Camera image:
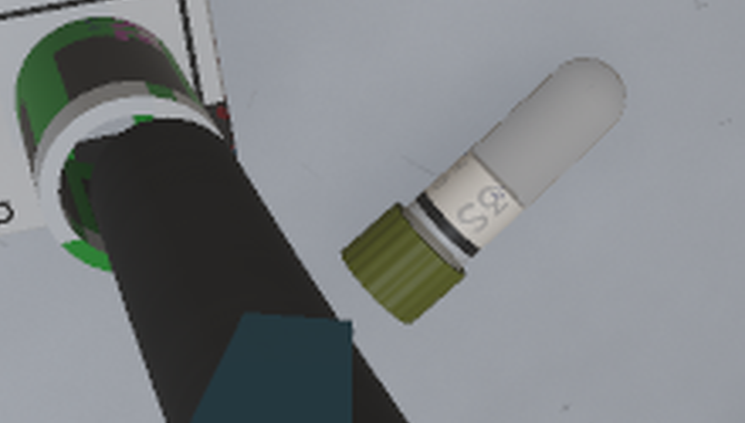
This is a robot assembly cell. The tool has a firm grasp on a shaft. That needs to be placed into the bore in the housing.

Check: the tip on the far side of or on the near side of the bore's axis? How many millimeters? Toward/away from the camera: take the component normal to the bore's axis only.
1 mm to the far side
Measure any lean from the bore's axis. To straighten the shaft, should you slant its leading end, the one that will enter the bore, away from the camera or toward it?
toward
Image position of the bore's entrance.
(138, 188)
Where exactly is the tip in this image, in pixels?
(166, 188)
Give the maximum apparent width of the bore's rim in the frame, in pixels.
159
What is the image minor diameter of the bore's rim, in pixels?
141
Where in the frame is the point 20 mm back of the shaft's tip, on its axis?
(198, 258)
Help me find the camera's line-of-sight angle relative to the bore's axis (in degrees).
27
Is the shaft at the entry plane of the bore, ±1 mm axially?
Yes
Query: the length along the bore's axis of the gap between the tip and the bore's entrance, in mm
0
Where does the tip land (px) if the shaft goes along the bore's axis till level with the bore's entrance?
(165, 186)
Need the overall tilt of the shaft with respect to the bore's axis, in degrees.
2
